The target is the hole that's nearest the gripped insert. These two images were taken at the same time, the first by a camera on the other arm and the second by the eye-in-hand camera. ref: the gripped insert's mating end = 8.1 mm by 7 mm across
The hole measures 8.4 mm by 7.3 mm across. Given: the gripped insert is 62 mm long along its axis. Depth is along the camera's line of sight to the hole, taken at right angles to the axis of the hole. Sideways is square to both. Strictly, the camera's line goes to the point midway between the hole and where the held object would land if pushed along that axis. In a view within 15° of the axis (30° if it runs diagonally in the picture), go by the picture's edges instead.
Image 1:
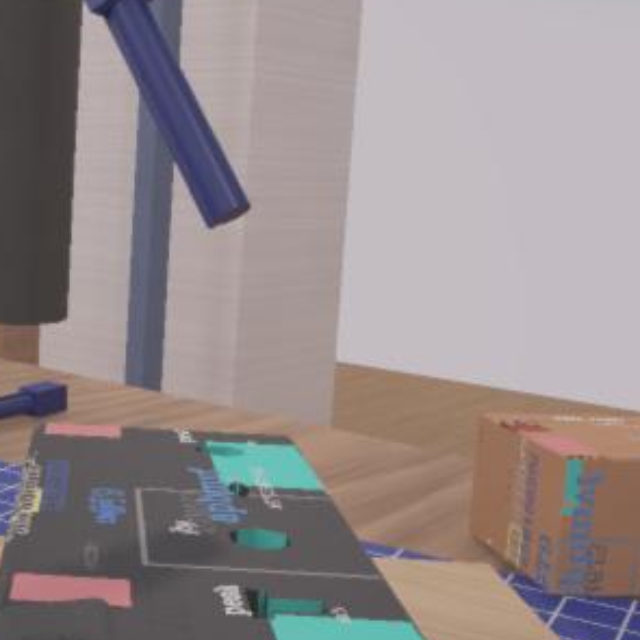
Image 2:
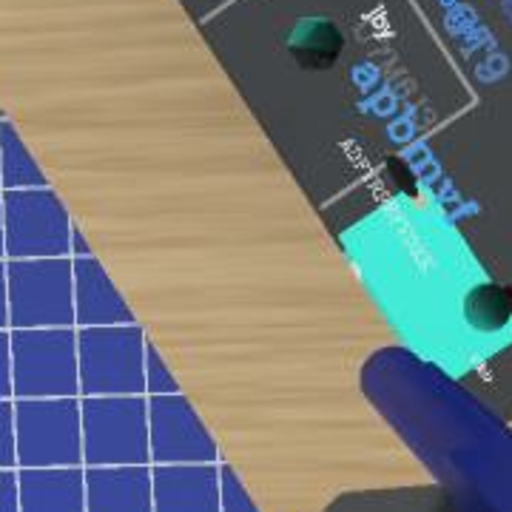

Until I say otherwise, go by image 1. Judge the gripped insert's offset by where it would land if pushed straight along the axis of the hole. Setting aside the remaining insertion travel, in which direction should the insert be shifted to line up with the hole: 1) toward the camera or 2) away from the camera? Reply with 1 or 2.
1
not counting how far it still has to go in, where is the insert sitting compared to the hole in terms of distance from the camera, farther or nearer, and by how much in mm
farther, 2.5 mm
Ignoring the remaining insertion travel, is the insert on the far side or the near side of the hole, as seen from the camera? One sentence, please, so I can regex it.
It is on the far side.
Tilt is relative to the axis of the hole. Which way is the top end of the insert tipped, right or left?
It's tipped left.
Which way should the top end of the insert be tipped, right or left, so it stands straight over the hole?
It should be tipped right.
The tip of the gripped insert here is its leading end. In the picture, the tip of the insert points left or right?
right
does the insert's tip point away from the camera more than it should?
no
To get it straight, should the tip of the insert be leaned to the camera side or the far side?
Lean it 20° to the far side.
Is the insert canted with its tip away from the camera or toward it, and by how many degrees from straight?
Tip toward the camera, 20°
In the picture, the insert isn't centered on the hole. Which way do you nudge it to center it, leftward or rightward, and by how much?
Rightward, 1.1 mm
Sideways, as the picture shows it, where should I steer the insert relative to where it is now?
Further right
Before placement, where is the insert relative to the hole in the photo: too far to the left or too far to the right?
It's too far to the left.
